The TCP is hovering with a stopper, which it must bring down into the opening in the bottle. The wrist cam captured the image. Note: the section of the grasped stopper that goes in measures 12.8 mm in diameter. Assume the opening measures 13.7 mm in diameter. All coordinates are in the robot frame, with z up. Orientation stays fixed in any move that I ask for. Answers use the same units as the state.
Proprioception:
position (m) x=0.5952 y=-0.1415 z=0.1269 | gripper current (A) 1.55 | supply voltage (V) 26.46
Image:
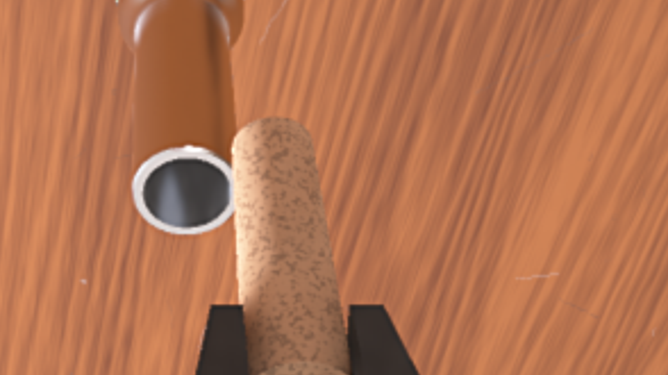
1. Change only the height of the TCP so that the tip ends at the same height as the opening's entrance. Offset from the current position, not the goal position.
x=0.0000 y=0.0000 z=-0.0025
